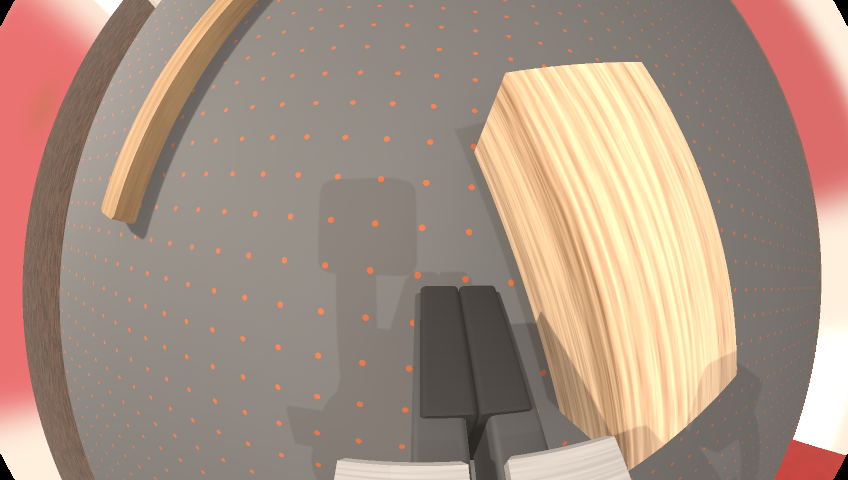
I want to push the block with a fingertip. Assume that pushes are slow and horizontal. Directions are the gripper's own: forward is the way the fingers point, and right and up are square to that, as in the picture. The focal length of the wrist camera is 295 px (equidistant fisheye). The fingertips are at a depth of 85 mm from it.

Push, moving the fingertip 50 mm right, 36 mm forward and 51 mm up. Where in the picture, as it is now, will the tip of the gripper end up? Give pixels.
(583, 135)

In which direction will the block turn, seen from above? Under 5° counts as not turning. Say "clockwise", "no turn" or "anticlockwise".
clockwise

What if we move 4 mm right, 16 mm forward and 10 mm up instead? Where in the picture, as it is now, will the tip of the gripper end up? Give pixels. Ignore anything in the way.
(463, 263)

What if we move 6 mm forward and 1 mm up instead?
(453, 306)

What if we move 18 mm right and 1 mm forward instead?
(512, 316)

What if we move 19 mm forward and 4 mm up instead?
(450, 273)
